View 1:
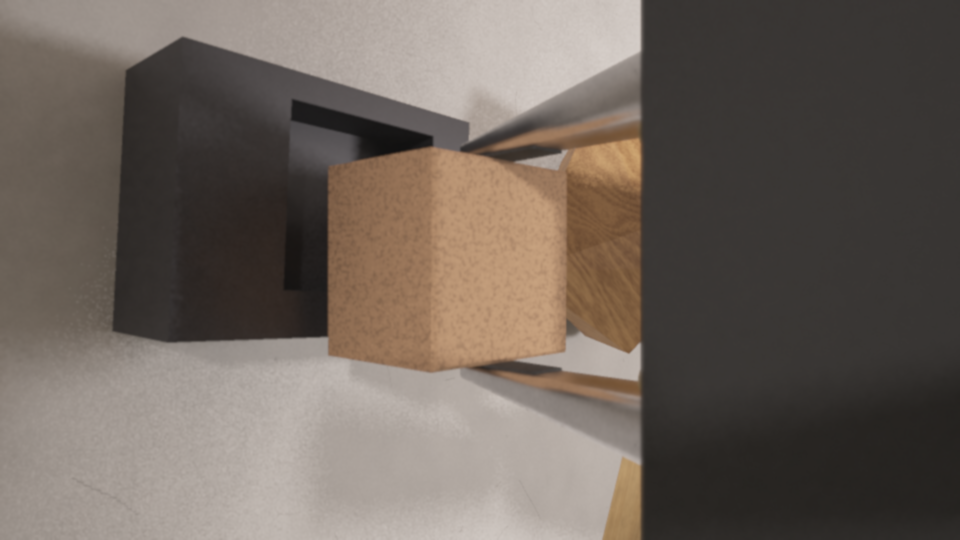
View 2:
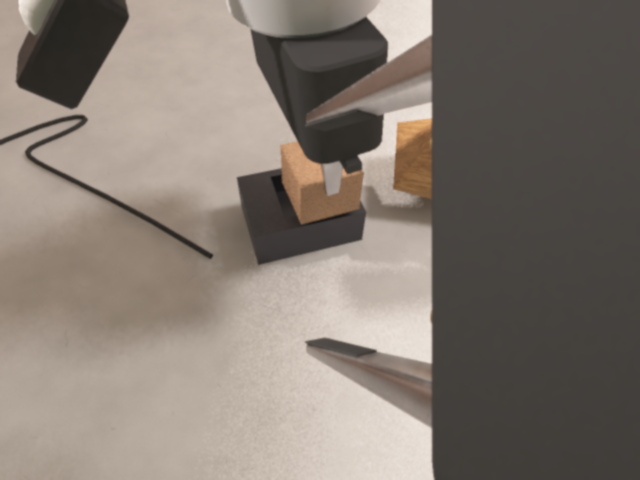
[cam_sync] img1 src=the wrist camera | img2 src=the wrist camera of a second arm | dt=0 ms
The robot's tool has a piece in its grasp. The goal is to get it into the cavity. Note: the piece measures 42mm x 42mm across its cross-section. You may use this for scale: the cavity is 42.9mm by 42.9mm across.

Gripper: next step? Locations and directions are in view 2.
Roll the piece 2.6 degrees clockwise, as seen from its back end. Move the piece 10 mm to the left and 11 mm away from the viewer. Then push it straight in.
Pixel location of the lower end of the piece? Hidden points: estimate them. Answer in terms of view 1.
(399, 261)
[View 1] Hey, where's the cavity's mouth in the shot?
(366, 205)
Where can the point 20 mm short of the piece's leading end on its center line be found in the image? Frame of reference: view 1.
(456, 261)
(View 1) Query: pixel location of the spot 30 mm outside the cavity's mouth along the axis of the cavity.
(450, 196)
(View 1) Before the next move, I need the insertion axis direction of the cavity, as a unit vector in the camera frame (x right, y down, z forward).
[-0.72, 0.00, 0.69]
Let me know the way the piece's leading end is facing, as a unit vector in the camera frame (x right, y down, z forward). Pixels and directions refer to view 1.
[-0.72, 0.00, 0.69]
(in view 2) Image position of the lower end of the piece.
(319, 196)
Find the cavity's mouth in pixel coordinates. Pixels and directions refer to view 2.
(305, 190)
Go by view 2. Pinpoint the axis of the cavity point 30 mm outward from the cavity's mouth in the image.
(305, 159)
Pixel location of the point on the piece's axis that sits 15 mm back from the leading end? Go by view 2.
(320, 180)
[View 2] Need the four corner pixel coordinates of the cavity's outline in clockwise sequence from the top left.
(270, 176), (324, 165), (343, 205), (284, 218)
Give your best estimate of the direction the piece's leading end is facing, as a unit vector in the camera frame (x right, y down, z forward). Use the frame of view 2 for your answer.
[-0.02, 0.62, 0.79]
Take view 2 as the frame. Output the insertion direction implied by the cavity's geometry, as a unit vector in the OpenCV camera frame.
[-0.02, 0.62, 0.79]
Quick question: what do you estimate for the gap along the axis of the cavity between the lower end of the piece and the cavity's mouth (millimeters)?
6
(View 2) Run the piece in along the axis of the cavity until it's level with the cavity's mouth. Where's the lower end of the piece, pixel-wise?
(319, 201)
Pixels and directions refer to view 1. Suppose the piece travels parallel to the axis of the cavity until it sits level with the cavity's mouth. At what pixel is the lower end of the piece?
(384, 261)
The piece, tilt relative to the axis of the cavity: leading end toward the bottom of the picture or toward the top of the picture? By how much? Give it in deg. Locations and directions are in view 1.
0.0 degrees
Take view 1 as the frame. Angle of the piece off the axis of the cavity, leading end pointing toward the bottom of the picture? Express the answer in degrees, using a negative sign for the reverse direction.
0.0
